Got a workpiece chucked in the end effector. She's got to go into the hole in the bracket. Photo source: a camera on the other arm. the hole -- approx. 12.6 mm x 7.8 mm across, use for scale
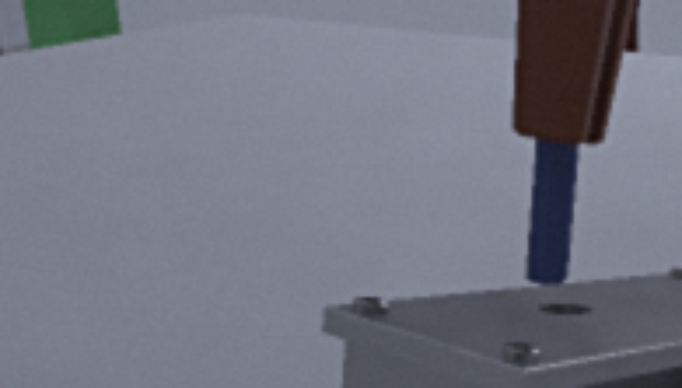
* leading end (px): [546, 277]
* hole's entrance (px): [565, 309]
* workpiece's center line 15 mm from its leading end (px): [553, 198]
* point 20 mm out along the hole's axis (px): [578, 205]
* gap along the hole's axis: 6 mm
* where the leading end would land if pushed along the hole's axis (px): [543, 308]
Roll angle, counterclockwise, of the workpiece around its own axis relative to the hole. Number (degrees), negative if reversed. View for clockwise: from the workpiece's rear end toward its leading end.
27
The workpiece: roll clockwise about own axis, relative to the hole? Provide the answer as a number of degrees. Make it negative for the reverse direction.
-27
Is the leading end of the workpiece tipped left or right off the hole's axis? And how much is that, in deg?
2° right
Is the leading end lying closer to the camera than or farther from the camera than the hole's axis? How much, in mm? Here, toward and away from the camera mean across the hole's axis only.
Hard to tell from this view: probably between 6 mm closer and 9 mm farther. A closer look or another angle would help.
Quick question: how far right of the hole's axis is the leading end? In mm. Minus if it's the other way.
-4
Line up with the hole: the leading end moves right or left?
right
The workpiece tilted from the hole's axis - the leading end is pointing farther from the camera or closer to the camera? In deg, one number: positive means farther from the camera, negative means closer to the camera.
3
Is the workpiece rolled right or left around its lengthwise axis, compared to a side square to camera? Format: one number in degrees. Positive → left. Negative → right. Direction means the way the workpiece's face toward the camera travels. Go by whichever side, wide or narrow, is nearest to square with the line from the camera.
11
